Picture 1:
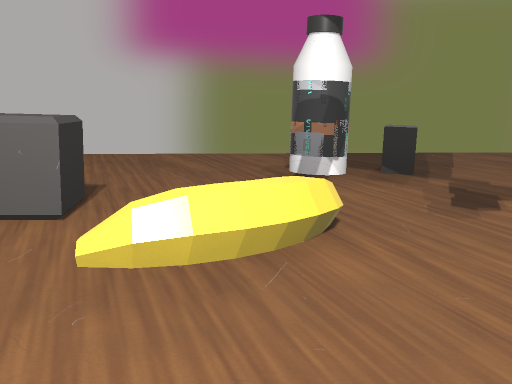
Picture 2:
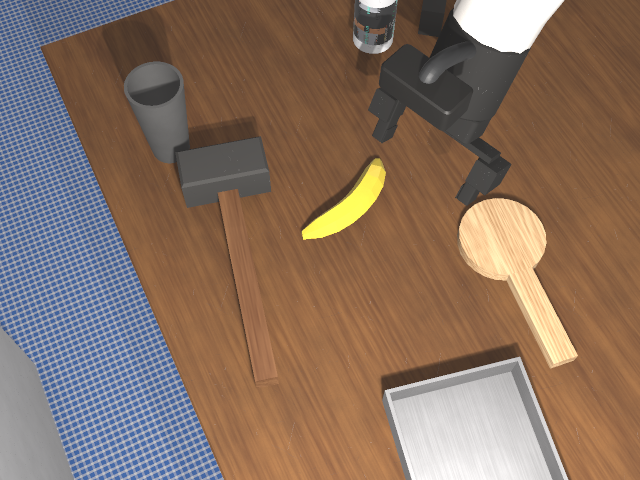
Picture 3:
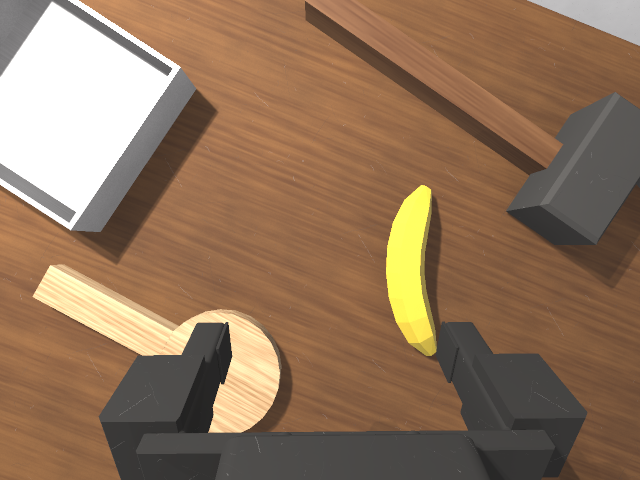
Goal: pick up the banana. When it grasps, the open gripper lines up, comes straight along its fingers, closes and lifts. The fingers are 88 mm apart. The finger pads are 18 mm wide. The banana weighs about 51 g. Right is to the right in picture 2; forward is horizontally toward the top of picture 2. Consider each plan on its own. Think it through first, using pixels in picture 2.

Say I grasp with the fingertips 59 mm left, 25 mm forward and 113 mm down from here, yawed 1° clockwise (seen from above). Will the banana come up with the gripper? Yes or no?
Open fingertips: (324, 181) and (384, 230)
Their height above the table: 12 mm
Way in: clear.
The fingers overlap it by 19 mm from their tips.
Width at the pads: 29 mm
Once gripped, the pads press on it head-on.
Weight: about 51 g
Center of mass: (352, 202)
The pads can hold that.
Answer: Yes

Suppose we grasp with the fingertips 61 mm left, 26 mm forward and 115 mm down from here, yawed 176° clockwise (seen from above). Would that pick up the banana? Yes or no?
Open fingertips: (320, 183) and (385, 227)
Their height above the table: 10 mm
Way in: clear.
The fingers overlap it by 20 mm from their tips.
Width at the pads: 30 mm
Once gripped, the pads press on it head-on.
Weight: about 51 g
Center of mass: (352, 202)
The pads can hold that.
Answer: Yes

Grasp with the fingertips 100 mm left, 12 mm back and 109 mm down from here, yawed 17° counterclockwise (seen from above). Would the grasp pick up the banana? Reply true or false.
Open fingertips: (279, 217) and (354, 249)
Their height above the table: 16 mm
Way in: clear.
The fingers overlap it by 11 mm from their tips.
They meet a corner or a slope.
That's too steep for friction to hold.
Answer: false

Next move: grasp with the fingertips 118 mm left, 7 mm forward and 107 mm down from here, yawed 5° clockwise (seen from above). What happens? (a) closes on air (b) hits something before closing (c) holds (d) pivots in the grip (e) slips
Open fingertips: (271, 190) and (327, 244)
Their height above the table: 18 mm
Way in: a finger hits the mallet at (265, 167).
Answer: b

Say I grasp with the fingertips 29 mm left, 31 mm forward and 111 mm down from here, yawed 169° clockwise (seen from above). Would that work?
Open fingertips: (347, 180) and (418, 218)
Their height above the table: 14 mm
Way in: clear.
The fingers overlap it by 16 mm from their tips.
Width at the pads: 30 mm
Once gripped, the pads press on it about 20° from head-on.
Weight: about 51 g
Center of mass: (352, 202)
The pads can hold that.
Answer: Yes.

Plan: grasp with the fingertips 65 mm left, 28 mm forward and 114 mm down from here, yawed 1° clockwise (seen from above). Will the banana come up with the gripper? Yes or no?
Open fingertips: (319, 179) and (378, 228)
Their height above the table: 11 mm
Way in: clear.
The fingers overlap it by 20 mm from their tips.
Width at the pads: 30 mm
Once gripped, the pads press on it about 5° from head-on.
Weight: about 51 g
Center of mass: (352, 202)
The pads can hold that.
Answer: Yes

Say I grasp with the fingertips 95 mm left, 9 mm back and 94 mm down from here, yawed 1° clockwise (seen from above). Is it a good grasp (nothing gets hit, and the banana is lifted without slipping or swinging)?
Open fingertips: (290, 198) and (352, 250)
Their height above the table: 31 mm
Way in: clear.
Between the pads: nothing. They close 6 mm short of it.
Answer: No

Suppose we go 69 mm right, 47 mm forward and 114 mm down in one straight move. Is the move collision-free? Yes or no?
Path of the gripper's tip: (422, 167) to (470, 188)
Height above the table: 125 mm to 11 mm
After 134 mm, a finger hits the paddle at (505, 208).
Answer: No
